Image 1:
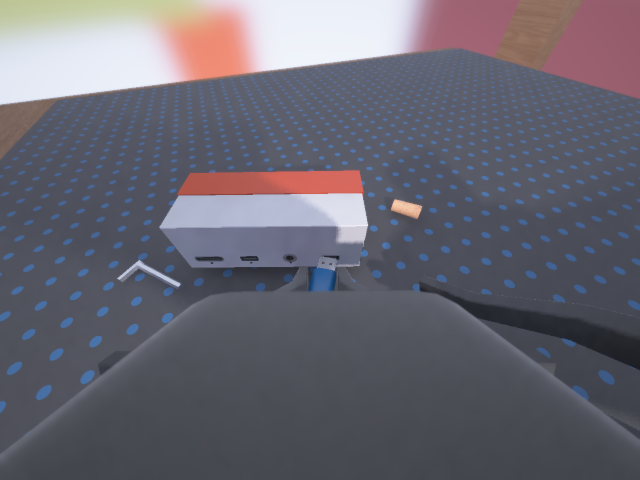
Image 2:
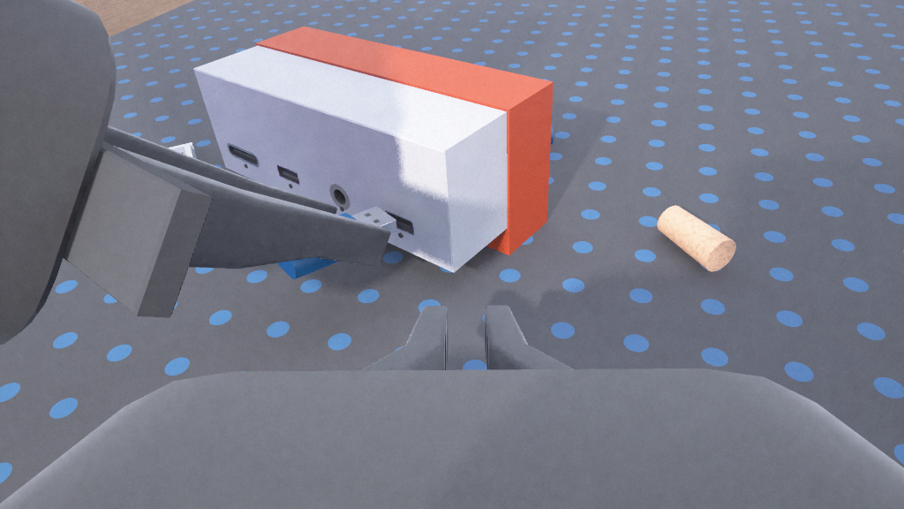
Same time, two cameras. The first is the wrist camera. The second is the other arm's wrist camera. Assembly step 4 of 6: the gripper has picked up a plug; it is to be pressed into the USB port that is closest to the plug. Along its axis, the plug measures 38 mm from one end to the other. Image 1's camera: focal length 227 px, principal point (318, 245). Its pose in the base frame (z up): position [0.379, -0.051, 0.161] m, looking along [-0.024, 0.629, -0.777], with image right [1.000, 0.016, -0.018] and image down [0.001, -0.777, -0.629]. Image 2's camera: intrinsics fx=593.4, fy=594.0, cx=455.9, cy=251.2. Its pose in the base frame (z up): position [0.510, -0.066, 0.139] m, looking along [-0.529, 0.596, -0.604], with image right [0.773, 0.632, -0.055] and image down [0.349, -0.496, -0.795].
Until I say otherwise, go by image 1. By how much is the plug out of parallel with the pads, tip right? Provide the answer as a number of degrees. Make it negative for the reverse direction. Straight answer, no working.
12
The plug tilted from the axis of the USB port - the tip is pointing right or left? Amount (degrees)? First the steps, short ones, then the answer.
Tip at (328, 259)
20 mm back along its center line: (322, 282)
If it were straight, that would be at (329, 283)
The difference has a component of 6.2 px left
At about 1.51 px/mm, that's 6.2 / 1.51 = 4.1 mm
Its tail end leans asin(4.1 / 20) = 12° that way, so its tip points right
=> 12° right
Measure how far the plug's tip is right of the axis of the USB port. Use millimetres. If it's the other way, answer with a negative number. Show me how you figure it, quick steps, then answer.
Tip at (328, 259), USB port at (330, 257)
Gap along the axis ≈ 3.9 mm
Pushed straight in, it lands at (328, 255)
Its miss has a component of 2.1 px left
Scale that way ≈ 1.36 px/mm
Offset = 2.1 / 1.36 = 1.5 mm
=> -1.5
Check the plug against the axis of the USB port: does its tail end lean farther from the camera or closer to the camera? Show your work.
Tip at (328, 259)
20 mm back along its center line: (322, 282)
If it were straight, that would be at (329, 283)
The difference has a component of 1.1 px closer to the camera
At about 0.76 px/mm, that's 1.1 / 0.76 = 1.4 mm
Its tail end leans asin(1.4 / 20) = 4° that way, so its tip points farther from the camera
=> Closer
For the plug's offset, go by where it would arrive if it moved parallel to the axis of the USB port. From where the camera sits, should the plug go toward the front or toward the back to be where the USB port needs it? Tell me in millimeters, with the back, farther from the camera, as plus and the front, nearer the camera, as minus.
+3.5 mm
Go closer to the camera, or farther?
Farther.
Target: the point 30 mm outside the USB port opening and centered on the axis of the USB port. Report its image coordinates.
(331, 294)
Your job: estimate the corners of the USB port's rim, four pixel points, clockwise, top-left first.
(322, 255), (338, 255), (338, 259), (322, 259)
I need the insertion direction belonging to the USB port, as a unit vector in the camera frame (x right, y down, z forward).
[0.00, -0.78, 0.63]
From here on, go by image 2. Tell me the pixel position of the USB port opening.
(399, 222)
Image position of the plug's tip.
(386, 218)
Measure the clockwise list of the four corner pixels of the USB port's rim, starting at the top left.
(385, 211), (412, 222), (413, 234), (387, 222)
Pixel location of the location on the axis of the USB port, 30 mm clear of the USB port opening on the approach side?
(334, 267)
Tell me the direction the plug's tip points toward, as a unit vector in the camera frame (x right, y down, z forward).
[0.77, -0.37, 0.52]
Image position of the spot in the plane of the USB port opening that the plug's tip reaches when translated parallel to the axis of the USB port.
(394, 212)
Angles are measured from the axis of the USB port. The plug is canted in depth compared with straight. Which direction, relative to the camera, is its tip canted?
Toward the camera
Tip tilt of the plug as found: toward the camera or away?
As found, the tip is tilted 6° toward the camera.
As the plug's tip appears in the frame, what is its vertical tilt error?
Tip tilted down
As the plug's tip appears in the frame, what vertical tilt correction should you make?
Tip tilted up
